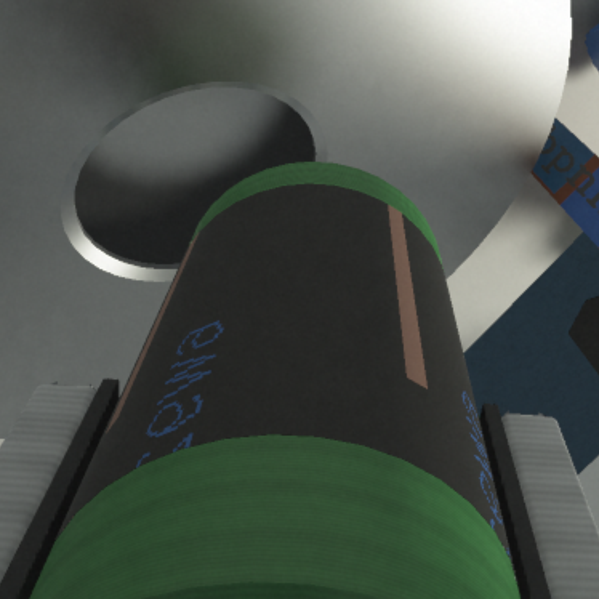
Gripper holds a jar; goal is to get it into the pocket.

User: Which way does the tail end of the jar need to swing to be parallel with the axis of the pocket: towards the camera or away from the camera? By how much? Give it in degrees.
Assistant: away, 21°

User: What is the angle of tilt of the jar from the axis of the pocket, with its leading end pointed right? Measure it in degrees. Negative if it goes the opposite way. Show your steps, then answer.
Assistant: Leading end at (315, 269)
30 mm back along its center line: (297, 455)
If it were straight, that would be at (400, 481)
The difference has a component of 92.4 px left
At about 9.58 px/mm, that's 92.4 / 9.58 = 9.6 mm
Its tail end leans asin(9.6 / 30) = 19° that way, so its leading end points right
So: 19

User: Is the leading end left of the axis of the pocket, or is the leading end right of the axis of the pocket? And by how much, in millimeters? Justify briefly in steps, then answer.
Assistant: Leading end at (315, 269), pocket at (206, 189)
Gap along the axis ≈ 25.0 mm
Pushed straight in, it lands at (272, 162)
Its miss has a component of 71.2 px right
Scale that way ≈ 5.58 px/mm
Offset = 71.2 / 5.58 = 12.8 mm
So: right, 12.8 mm
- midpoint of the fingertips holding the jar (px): (299, 435)
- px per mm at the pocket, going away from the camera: 3.9
